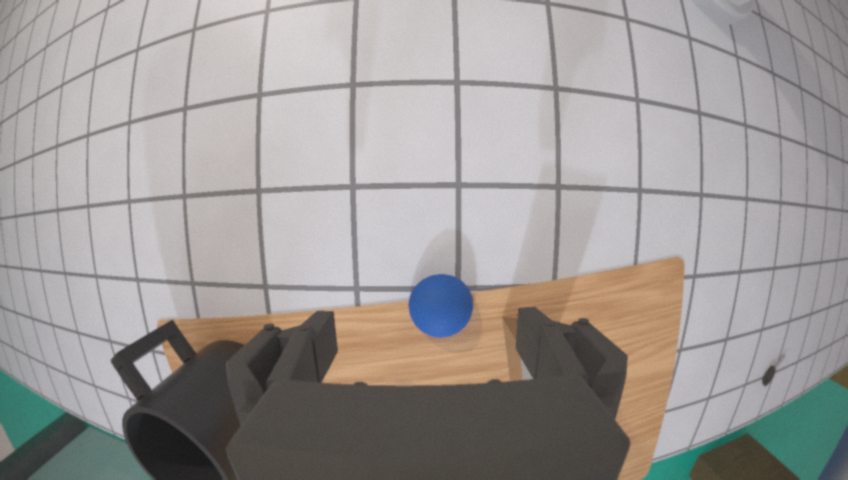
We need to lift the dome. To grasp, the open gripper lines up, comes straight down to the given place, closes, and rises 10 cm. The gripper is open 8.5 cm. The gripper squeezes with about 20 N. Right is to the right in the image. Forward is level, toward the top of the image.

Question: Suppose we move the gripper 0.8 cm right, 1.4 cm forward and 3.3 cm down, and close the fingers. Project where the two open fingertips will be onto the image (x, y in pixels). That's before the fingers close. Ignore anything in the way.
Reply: [362, 285] and [517, 282]

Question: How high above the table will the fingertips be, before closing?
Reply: 1.1 cm

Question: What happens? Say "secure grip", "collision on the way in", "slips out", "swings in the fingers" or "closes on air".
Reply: slips out

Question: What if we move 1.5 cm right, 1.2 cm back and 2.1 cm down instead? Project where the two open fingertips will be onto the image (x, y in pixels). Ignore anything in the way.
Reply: [374, 337] and [531, 332]

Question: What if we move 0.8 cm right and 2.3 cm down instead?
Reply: [361, 315] and [520, 311]

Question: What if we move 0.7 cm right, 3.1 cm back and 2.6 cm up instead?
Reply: [344, 419] and [537, 413]

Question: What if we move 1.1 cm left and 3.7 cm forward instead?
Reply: [307, 255] and [498, 252]

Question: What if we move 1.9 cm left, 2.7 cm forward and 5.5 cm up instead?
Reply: [235, 316] and [507, 318]
